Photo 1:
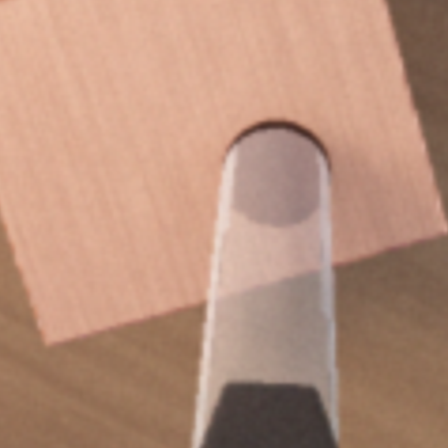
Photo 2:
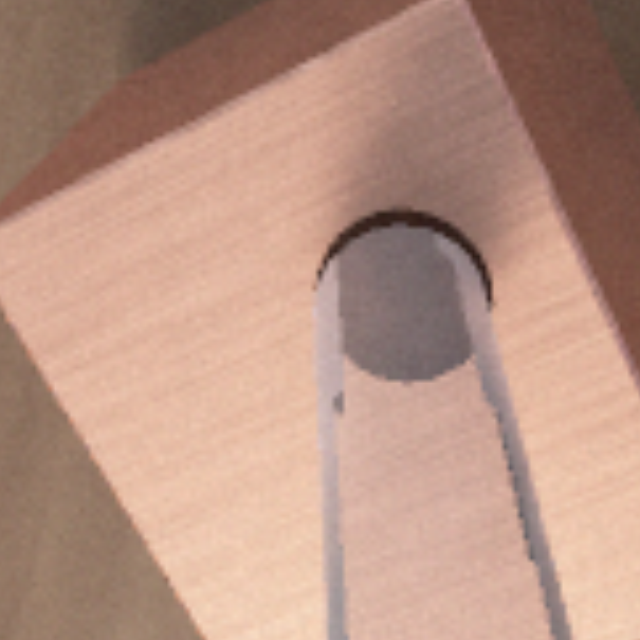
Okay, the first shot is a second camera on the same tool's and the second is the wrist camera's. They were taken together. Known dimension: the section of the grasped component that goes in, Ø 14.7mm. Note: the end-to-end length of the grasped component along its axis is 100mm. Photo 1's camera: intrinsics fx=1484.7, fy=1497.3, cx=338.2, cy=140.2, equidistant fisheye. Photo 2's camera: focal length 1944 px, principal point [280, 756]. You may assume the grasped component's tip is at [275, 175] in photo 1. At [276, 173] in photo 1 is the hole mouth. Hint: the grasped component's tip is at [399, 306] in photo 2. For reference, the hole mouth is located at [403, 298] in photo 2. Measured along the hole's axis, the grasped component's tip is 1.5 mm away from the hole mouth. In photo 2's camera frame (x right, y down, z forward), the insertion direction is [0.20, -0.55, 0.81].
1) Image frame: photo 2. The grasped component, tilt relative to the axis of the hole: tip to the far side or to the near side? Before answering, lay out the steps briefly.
Tip at [399, 306]
50 mm back along its center line: [439, 583]
If it were straight, that would be at [279, 592]
The difference has a component of 61.2 px to the near side
At about 13.51 px/mm, that's 61.2 / 13.51 = 4.5 mm
Its tail end leans asin(4.5 / 50) = 5° that way, so its tip points to the far side
Answer: Far side
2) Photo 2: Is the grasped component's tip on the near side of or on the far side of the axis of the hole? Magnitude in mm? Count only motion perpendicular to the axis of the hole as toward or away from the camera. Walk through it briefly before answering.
Photo 2: tip at [399, 306], hole at [403, 298]
Photo 1: tip at [275, 175], hole at [276, 173]
Let g be the gap along the axis, d the offset away from photo 2's camera, and s the offset to the right in photo 2
s ≈ -0.1 mm
In photo 2 it looks 0.8 mm out along the axis: 0.38 g + 0.92 d = 0.8
In photo 1 it looks 0.2 mm out along the axis: 0.23 g - 0.54 d + 0.81 s = 0.2
Solving: g = 1.7 mm, d = 0.2 mm
Answer: 0.2 mm to the far side
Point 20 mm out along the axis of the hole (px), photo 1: [277, 211]
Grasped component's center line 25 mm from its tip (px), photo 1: [272, 262]
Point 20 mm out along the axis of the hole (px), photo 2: [364, 392]
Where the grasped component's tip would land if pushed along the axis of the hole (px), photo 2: [401, 300]
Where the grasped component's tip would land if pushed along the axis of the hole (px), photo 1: [275, 172]
